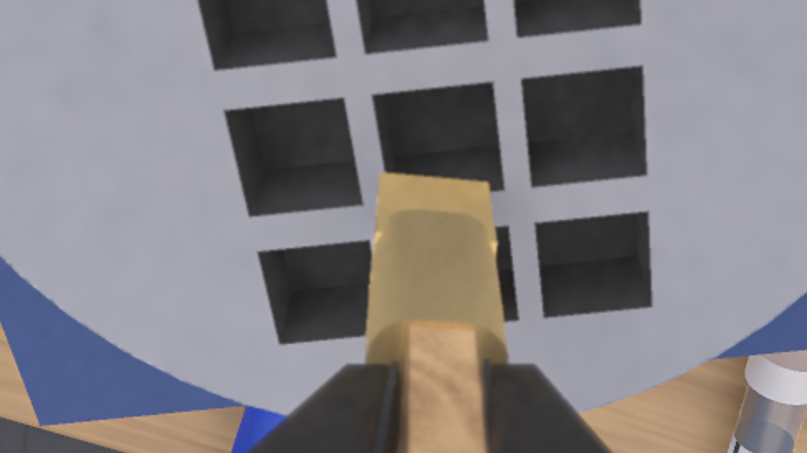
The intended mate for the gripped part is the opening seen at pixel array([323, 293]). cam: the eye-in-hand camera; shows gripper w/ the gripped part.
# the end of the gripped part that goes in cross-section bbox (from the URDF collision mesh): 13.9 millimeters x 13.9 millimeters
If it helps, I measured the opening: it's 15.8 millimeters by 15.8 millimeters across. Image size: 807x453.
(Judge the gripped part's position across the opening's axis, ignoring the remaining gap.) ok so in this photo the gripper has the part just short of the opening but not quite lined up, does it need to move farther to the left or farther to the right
farther to the left
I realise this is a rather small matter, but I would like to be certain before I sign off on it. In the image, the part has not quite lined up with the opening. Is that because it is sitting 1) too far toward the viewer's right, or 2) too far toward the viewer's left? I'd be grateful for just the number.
1
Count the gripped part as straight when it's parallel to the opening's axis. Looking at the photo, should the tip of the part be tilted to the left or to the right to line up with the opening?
To the right.
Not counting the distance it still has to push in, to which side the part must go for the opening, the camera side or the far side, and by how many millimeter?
To the far side, 17 mm.
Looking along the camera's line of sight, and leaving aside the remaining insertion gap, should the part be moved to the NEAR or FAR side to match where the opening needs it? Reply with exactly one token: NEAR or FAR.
FAR
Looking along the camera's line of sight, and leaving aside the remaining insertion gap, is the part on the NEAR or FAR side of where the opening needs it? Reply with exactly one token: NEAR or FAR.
NEAR
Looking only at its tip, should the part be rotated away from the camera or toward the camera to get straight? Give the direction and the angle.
Toward the camera, 3°
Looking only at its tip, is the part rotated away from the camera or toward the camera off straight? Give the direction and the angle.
Away from the camera, 3°
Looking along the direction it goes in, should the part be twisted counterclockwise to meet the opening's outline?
Yes.
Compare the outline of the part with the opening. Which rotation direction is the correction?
Counterclockwise
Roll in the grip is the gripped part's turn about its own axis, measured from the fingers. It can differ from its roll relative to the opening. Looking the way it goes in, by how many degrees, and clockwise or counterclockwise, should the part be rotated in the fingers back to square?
It should be rotated 7° counterclockwise back to square.
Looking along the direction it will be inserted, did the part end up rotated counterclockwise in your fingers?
No
